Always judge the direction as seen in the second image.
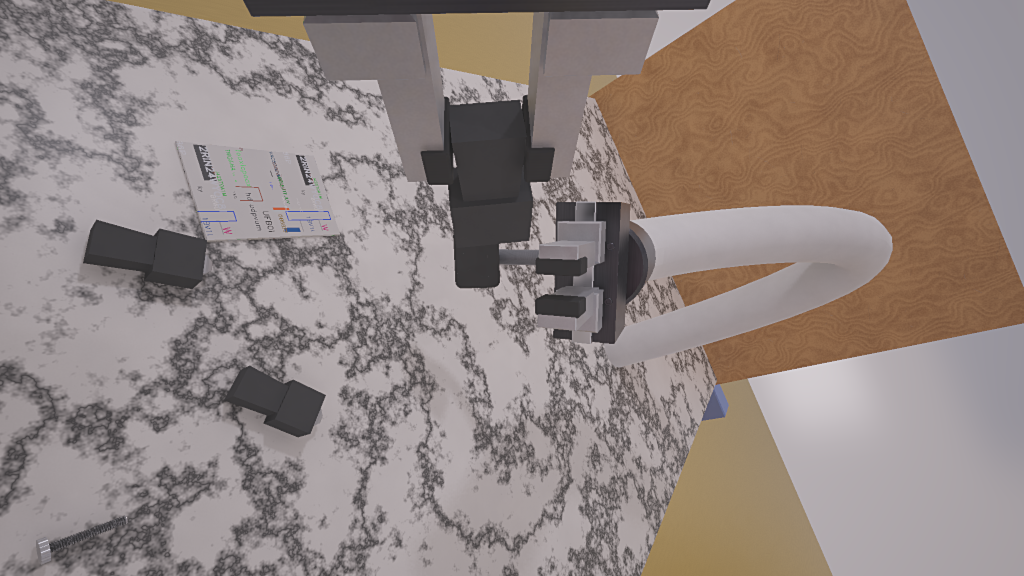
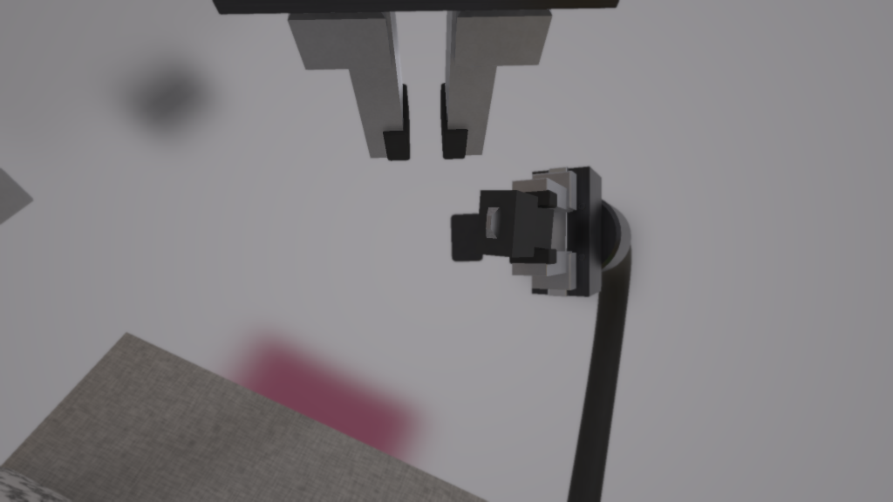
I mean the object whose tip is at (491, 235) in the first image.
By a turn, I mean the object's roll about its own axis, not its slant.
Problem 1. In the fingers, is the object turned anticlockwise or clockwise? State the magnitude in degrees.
clockwise, 4°
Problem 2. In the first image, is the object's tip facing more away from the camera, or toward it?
away
